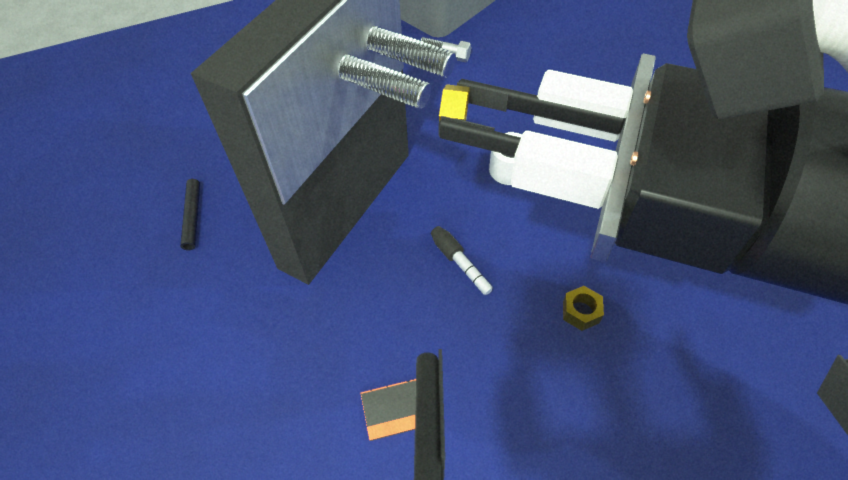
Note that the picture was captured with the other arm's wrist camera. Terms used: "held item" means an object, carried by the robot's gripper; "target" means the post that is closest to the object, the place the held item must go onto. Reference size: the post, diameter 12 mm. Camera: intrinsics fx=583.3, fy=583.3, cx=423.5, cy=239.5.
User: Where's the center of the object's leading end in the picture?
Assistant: (442, 109)
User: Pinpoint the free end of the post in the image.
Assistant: (425, 96)
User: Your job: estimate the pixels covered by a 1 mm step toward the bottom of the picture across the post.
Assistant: 2.4
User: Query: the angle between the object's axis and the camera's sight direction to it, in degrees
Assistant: 84
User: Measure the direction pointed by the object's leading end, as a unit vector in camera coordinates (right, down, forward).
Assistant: [-0.98, -0.14, 0.10]
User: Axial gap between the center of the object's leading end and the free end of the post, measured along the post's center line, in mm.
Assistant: 10.8 mm
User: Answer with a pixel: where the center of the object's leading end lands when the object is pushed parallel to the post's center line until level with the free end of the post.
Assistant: (420, 101)
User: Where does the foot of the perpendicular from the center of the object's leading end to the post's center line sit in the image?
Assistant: (446, 104)
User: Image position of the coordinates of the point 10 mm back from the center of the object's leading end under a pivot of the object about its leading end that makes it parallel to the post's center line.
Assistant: (463, 117)
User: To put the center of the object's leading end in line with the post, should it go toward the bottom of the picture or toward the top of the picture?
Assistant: Up
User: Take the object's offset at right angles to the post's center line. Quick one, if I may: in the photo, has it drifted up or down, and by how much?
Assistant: Down, 2.7 mm
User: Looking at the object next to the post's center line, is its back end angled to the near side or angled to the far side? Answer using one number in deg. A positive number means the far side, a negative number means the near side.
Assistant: 15
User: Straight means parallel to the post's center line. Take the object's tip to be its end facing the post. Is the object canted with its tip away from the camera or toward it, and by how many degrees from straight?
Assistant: Tip toward the camera, 15°
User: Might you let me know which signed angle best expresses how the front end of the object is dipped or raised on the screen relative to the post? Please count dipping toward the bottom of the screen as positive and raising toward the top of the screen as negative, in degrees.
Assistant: +13°
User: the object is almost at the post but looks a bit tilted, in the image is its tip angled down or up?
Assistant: its tip is angled down.
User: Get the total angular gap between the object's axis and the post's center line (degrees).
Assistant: 20
